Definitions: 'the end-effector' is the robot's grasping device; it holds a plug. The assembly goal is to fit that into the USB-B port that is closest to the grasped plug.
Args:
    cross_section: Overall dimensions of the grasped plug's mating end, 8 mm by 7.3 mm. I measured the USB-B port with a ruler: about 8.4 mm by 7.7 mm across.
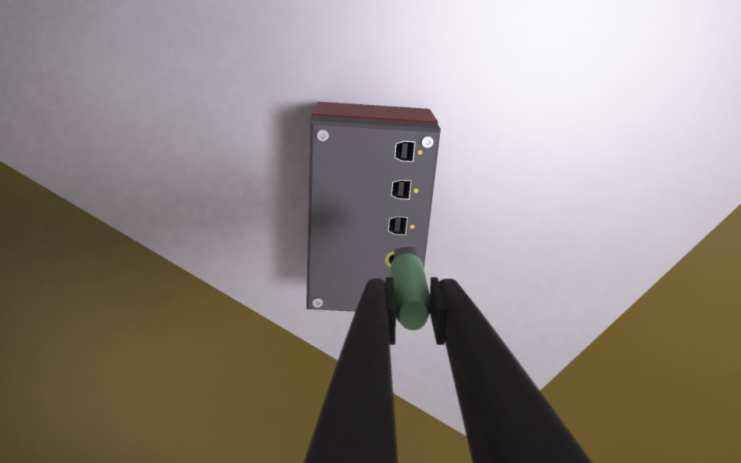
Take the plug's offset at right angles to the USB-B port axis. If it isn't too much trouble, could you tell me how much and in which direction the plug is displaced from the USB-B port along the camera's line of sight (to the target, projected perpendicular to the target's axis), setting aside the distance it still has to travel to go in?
4.8 mm away from the camera
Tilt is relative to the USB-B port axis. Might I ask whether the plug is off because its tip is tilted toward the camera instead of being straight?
No
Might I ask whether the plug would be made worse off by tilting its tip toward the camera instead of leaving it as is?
No
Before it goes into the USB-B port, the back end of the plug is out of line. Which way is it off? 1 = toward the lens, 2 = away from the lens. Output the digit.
1
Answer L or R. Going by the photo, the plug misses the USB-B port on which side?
L
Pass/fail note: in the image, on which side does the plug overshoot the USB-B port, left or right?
Left
